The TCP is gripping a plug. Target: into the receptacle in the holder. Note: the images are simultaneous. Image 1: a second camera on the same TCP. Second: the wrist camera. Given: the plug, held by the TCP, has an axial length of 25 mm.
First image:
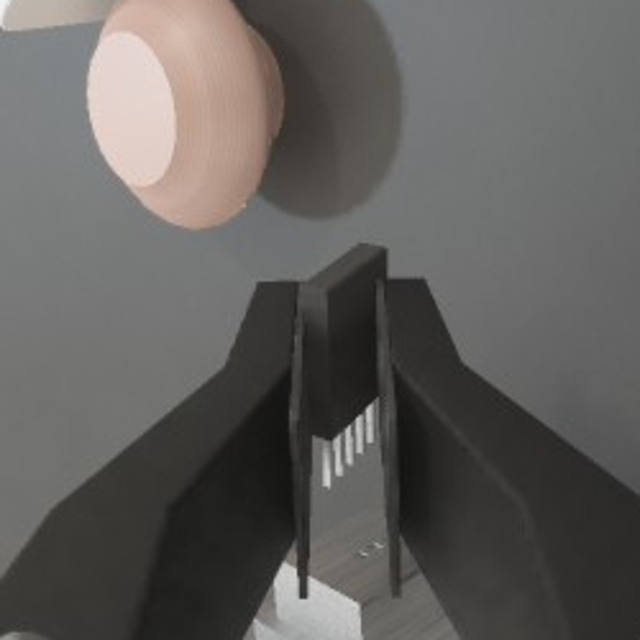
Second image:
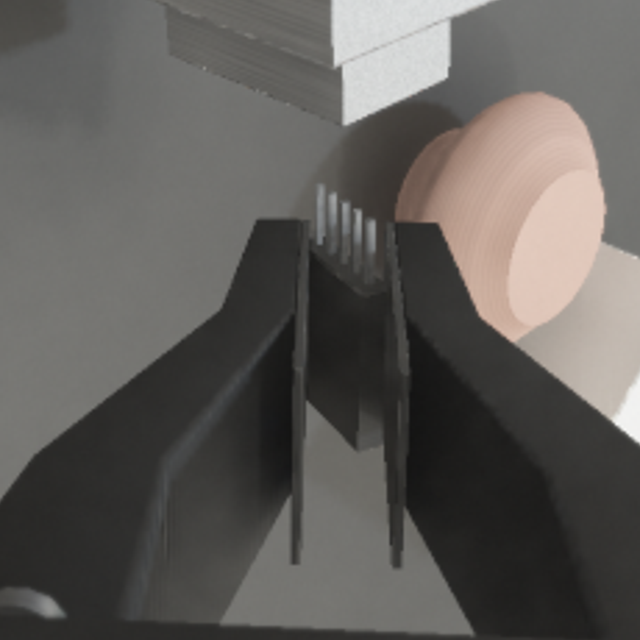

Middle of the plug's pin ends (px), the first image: [351, 462]
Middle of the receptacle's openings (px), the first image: [389, 538]
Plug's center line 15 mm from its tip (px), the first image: [346, 344]
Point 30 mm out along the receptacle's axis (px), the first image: [373, 301]
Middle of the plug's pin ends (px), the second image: [344, 201]
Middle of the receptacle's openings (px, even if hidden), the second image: [304, 68]
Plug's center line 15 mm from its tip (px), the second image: [340, 335]
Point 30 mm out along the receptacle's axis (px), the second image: [310, 318]
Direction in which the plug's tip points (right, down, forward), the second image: [0.00, -0.96, -0.28]
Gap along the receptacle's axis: 12 mm
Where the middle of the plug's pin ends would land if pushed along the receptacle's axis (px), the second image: [342, 88]
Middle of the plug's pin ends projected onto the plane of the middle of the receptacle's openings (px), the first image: [358, 562]
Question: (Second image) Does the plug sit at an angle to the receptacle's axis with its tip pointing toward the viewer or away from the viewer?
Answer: Away
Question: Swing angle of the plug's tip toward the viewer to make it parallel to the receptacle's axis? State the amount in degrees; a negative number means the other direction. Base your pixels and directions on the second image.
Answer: 7
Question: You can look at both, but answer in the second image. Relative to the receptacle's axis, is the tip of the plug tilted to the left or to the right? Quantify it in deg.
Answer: Right, 2°
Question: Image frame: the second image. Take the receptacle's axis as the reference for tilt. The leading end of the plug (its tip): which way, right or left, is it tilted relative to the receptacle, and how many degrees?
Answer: Right, 2°
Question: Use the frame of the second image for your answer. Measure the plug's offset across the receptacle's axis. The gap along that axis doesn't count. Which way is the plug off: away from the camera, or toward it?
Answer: toward
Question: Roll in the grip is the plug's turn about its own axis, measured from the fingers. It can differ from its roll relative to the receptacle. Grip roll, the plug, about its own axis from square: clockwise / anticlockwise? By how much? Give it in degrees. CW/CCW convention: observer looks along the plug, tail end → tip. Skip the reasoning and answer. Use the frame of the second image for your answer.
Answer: Clockwise, 30°
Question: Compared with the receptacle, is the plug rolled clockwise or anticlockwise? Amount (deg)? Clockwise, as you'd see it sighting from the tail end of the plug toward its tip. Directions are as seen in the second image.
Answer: Anticlockwise, 16°
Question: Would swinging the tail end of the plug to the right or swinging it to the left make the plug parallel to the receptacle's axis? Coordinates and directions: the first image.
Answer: Left
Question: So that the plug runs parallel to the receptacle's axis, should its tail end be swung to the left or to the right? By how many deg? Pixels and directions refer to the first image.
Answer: Left, 2°
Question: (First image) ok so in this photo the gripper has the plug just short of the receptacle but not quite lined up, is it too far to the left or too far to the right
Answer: too far to the left
